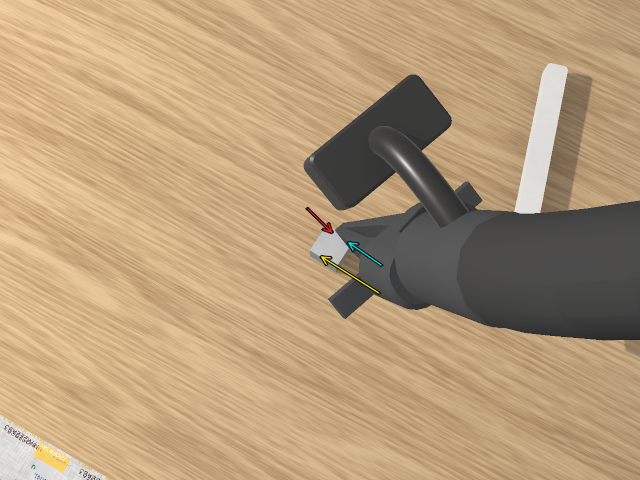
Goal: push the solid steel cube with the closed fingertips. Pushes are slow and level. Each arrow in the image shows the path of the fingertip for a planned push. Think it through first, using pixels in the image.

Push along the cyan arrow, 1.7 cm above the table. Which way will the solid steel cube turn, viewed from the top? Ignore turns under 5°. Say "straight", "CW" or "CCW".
Center of mass: (331, 248)
Path: (381, 265) to (348, 242)
Looking along the push, its line passes 1.2 cm right of the center of mass.
Pushing on the right turns it counterclockwise.
Answer: CCW
